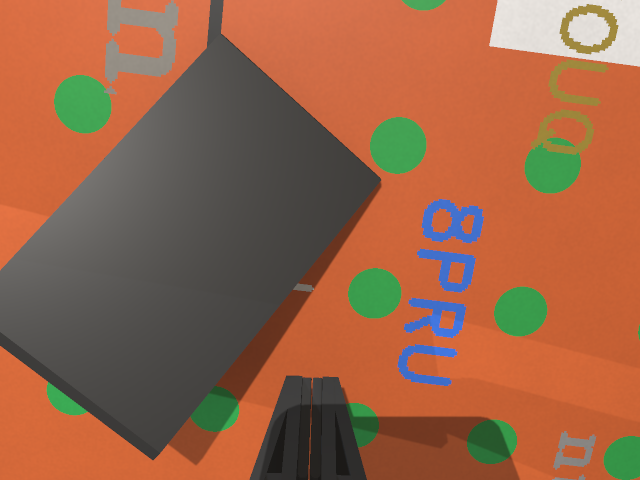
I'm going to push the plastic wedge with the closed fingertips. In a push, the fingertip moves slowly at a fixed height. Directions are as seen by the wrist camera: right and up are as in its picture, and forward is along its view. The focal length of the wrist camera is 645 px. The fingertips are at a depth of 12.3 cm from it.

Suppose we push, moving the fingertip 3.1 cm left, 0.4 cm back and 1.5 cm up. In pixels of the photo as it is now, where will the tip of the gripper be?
(143, 321)

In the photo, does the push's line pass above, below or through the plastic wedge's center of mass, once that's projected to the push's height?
Below it

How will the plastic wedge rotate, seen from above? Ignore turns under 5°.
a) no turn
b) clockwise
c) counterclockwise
b

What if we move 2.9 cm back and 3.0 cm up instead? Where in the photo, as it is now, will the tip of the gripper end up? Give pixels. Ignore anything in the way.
(309, 239)

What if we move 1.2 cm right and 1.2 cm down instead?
(375, 462)
